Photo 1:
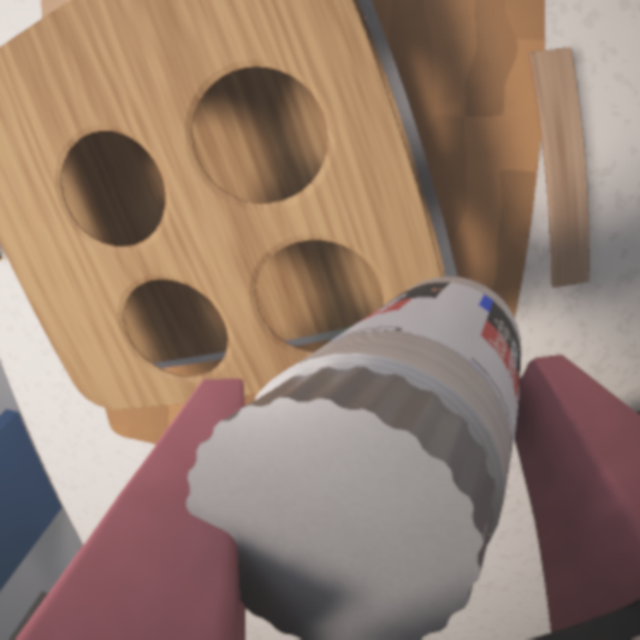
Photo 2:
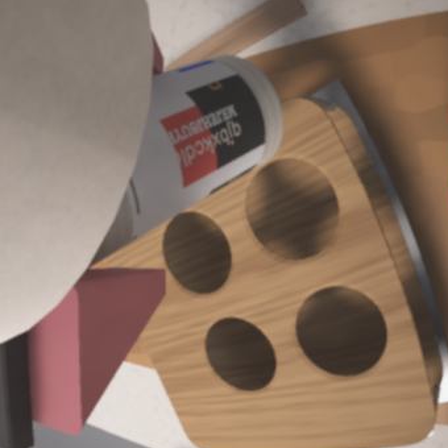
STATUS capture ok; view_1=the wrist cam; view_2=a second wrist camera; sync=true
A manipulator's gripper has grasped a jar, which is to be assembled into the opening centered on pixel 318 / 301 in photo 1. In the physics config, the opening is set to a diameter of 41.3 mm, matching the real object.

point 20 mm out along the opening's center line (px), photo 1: (307, 334)
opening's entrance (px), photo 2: (289, 210)
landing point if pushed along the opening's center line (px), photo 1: (443, 304)
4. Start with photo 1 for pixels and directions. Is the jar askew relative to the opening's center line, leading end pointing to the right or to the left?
right
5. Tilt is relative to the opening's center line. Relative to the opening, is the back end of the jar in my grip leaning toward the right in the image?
No
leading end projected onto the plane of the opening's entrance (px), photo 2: (269, 112)
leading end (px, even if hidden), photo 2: (238, 109)
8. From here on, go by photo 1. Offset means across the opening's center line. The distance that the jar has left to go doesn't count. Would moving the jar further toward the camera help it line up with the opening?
No
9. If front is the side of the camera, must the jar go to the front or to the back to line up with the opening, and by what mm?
To the back, 2 mm.
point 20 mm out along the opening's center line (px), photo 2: (268, 219)
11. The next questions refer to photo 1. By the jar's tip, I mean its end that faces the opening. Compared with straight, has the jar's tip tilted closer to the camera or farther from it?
Farther from the camera.
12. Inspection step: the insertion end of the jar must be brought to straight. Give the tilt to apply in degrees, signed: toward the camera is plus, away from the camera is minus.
16°
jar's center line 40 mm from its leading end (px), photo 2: (147, 151)
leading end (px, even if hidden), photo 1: (448, 349)
